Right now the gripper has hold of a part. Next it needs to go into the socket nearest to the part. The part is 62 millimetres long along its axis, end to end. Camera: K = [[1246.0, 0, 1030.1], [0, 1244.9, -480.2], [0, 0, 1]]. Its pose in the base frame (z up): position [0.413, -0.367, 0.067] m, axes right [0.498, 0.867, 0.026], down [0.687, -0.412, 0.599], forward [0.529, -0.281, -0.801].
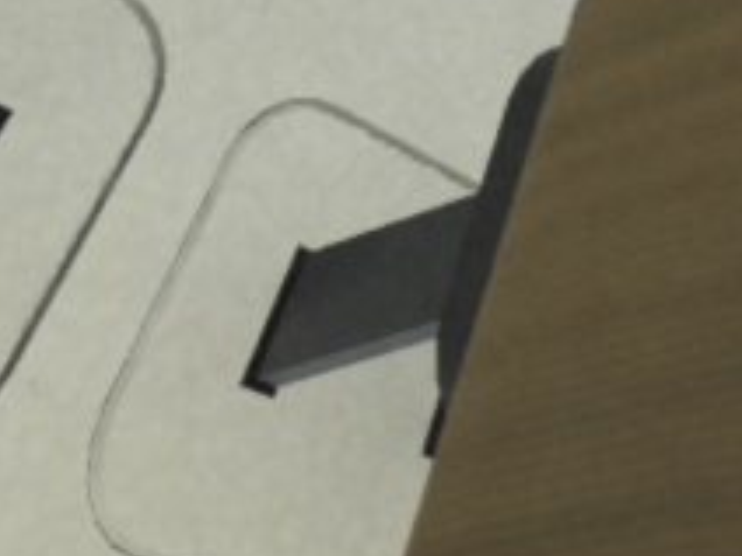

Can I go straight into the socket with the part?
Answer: Yes. It's lined up and straight, so slide it straight in.

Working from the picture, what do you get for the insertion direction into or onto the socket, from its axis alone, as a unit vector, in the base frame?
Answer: [0.00, -1.00, 0.00]

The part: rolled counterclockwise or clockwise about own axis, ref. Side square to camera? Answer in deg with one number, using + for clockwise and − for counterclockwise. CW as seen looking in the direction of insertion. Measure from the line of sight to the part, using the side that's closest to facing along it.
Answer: 29
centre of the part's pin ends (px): [378, 356]
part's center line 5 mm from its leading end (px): [441, 337]
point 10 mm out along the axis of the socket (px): [503, 316]
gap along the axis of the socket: 0.2 mm
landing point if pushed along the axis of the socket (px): [376, 357]
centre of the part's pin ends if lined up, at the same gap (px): [377, 356]
